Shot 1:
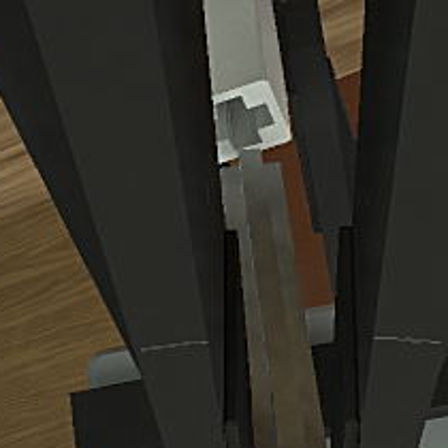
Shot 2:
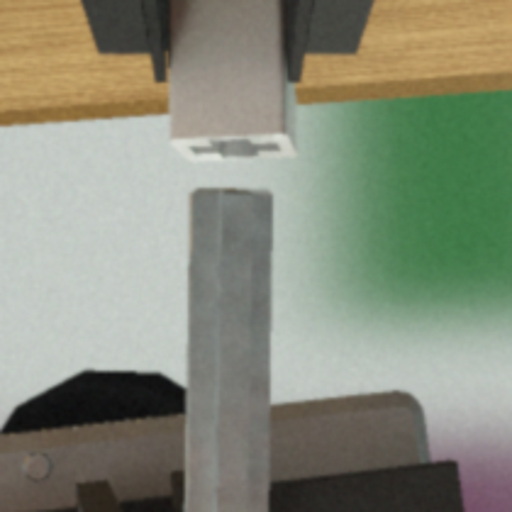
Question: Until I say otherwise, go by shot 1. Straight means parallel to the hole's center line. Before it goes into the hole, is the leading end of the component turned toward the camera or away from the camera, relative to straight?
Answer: away
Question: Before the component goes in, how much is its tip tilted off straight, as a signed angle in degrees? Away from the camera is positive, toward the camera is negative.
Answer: +10°
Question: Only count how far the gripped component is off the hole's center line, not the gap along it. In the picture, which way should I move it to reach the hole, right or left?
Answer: left
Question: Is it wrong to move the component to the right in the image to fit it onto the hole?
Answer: Yes
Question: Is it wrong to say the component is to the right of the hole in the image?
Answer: No
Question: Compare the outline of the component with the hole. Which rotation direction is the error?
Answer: Clockwise
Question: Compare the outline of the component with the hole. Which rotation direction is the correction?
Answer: Counterclockwise
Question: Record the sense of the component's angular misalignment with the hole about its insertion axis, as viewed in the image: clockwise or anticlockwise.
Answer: clockwise
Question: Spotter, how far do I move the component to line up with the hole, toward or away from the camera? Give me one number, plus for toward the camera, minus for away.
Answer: +3.3 mm
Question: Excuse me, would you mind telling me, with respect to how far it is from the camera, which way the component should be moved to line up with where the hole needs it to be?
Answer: Nearer the camera
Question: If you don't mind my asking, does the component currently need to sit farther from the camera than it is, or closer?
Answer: closer
